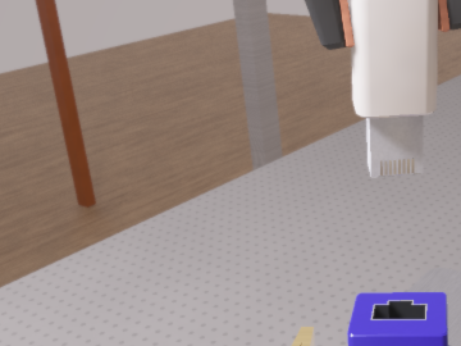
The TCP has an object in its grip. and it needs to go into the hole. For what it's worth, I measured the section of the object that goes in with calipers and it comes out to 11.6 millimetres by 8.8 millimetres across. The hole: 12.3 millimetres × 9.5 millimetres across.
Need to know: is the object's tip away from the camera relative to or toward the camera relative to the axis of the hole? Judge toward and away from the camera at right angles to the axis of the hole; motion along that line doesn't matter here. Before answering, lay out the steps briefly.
Tip at [395, 169], hole at [399, 311]
Gap along the axis ≈ 35.5 mm
Pushed straight in, it lands at [401, 314]
Its miss has a component of 2.2 px toward the camera
Scale that way ≈ 1.95 px/mm
Offset = 2.2 / 1.95 = 1.1 mm
So: toward
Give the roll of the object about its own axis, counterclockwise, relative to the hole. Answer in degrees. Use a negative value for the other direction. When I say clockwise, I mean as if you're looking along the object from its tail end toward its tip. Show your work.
Across its tip, its midline runs from [369, 171] to [420, 168]
Matched to the hole, that would run from [369, 169] to [421, 170]
So it's rolled about 11° counterclockwise
So: 11
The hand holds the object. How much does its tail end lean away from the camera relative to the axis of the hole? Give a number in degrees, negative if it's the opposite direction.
-9
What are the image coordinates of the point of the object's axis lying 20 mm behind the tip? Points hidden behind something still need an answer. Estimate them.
[394, 85]
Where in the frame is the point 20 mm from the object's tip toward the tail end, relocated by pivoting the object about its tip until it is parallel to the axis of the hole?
[391, 81]
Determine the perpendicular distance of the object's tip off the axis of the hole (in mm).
1.2
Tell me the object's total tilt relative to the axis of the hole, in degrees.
10
